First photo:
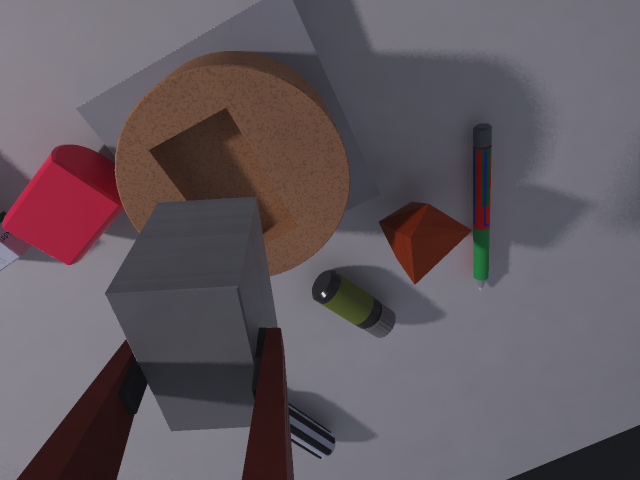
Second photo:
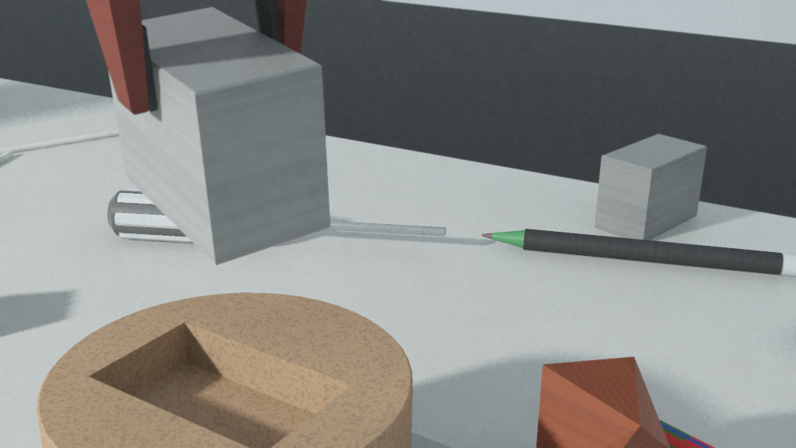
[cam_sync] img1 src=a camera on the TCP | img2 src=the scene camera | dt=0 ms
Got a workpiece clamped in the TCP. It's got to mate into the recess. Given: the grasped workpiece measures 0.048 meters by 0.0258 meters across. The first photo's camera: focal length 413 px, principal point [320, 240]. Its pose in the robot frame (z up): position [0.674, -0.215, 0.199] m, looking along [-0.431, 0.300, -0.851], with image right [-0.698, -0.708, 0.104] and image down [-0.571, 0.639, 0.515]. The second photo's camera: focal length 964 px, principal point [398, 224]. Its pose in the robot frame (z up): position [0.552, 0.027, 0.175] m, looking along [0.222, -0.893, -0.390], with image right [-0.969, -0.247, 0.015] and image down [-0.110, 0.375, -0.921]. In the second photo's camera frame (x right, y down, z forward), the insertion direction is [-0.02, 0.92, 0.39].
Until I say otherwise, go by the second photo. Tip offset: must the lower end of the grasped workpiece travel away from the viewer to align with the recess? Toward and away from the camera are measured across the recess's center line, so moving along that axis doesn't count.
Yes

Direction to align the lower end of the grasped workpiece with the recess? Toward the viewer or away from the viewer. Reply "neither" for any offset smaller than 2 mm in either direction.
Away

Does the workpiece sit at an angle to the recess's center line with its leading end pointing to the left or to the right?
Right

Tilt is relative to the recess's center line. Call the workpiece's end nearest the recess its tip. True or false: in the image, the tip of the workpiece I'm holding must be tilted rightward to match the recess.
False

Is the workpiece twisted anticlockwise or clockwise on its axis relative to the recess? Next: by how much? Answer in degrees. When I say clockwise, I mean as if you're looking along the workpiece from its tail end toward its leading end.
Clockwise, 22.7°

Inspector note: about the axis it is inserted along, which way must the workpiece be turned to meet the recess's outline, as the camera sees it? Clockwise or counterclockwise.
counterclockwise

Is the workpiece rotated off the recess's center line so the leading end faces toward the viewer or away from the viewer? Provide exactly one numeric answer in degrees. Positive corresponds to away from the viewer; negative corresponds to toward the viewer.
+5.4

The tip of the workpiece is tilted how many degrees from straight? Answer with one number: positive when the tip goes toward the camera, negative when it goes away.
-5.4°

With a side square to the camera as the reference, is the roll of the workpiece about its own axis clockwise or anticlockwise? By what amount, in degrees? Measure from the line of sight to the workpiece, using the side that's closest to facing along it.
Anticlockwise, 22.5°

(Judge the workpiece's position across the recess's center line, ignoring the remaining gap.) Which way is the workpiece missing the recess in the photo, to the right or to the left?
It's missing it to the right.

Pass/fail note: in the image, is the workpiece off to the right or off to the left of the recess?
Off to the right
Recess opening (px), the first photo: [229, 191]
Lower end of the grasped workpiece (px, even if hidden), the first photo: [224, 269]
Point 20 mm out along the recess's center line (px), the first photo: [224, 215]
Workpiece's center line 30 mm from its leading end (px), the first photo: [204, 351]
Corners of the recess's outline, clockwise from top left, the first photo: [148, 150], [226, 107], [298, 227], [231, 260]
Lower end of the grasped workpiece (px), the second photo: [223, 202]
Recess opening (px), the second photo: [219, 380]
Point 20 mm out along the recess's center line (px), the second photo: [214, 306]
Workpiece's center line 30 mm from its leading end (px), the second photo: [208, 70]
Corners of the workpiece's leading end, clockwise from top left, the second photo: [128, 178], [228, 151], [327, 228], [216, 265]
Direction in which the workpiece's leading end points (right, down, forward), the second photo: [0.01, 0.88, 0.48]
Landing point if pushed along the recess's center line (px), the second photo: [234, 386]
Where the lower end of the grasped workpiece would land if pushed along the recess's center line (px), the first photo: [235, 200]

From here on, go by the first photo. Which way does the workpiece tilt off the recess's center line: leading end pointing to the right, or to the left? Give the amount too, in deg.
Right, 3.2°

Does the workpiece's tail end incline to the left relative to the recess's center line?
Yes
